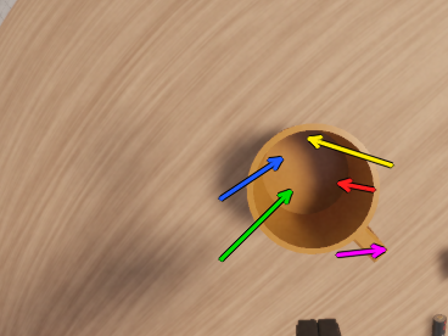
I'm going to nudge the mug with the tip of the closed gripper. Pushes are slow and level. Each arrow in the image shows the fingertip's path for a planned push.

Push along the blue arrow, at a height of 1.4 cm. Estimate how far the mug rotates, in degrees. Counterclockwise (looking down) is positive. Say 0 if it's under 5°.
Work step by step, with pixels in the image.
The push goes from [221, 198] to [280, 159].
In the image, it goes mostly right.
The center of mass is at [314, 184]. Projected to the push's height, it's at [312, 180].
The push's line passes above the center of mass.
Pushing right, above the center of mass, turns it clockwise.
Answer: -25
